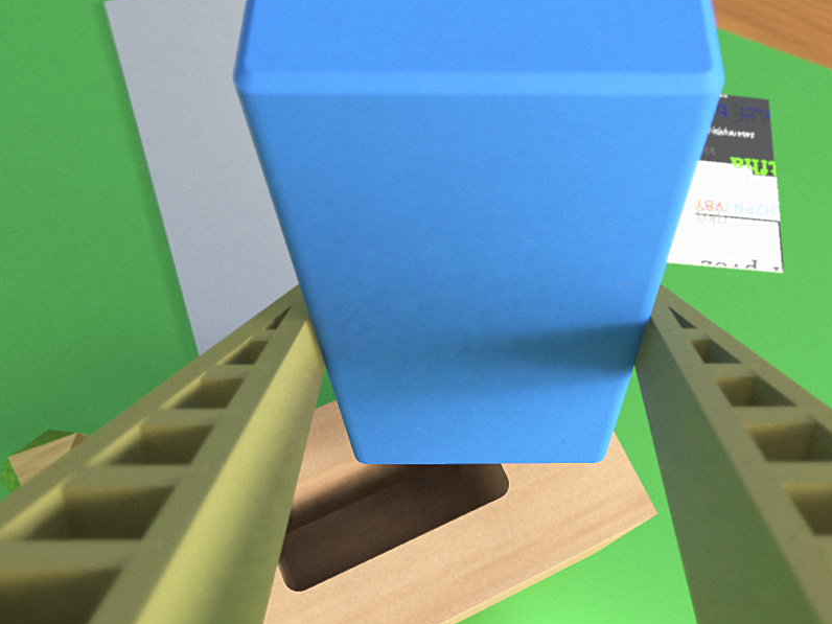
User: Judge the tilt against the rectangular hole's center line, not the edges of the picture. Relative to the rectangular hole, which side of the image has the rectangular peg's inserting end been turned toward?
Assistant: Right

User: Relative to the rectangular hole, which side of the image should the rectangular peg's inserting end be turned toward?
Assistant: Left

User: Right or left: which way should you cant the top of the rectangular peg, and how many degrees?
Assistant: Right, 6 degrees

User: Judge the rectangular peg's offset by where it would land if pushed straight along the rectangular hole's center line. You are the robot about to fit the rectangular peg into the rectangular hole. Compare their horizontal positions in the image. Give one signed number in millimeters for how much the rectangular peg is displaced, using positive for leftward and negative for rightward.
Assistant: -14.8 mm

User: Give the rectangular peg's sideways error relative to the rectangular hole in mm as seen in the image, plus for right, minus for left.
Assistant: +14.8 mm

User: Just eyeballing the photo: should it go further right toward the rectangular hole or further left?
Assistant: It should go further left.

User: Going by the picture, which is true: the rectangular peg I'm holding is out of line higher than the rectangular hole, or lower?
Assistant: higher

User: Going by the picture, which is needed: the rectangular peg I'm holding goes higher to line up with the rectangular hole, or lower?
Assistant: lower

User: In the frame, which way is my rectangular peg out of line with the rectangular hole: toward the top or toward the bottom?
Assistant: top

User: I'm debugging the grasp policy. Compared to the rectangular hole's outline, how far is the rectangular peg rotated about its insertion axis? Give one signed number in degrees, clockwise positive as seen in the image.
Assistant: 26°

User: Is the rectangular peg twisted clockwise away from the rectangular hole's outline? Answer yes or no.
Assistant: Yes

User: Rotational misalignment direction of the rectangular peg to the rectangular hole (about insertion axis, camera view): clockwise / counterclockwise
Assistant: clockwise

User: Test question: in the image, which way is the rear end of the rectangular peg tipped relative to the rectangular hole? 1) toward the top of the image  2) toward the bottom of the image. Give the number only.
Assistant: 1

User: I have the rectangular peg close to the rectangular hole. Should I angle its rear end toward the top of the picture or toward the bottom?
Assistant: Bottom

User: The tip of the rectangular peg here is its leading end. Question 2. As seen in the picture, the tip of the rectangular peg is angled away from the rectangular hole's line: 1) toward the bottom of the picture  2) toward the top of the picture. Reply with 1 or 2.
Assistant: 1
